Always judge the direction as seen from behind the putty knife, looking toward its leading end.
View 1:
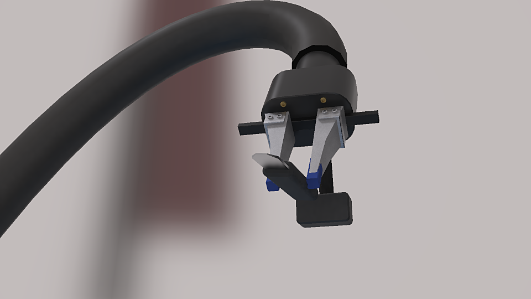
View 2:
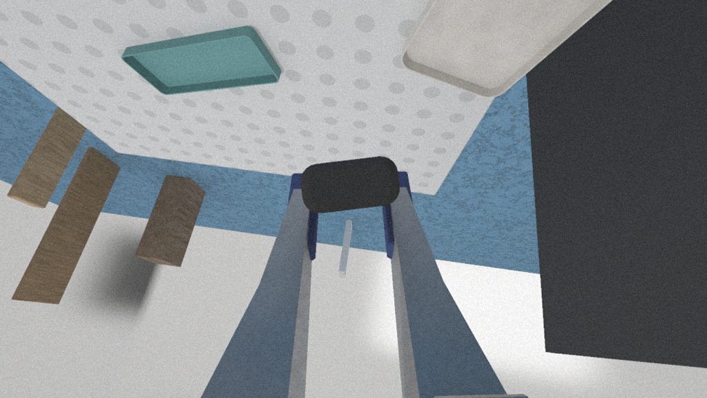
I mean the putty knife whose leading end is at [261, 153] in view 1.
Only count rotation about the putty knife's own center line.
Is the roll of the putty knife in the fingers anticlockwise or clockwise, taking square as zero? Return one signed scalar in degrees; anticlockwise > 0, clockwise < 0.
6
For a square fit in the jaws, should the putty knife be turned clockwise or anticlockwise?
clockwise
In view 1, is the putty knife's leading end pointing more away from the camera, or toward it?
toward
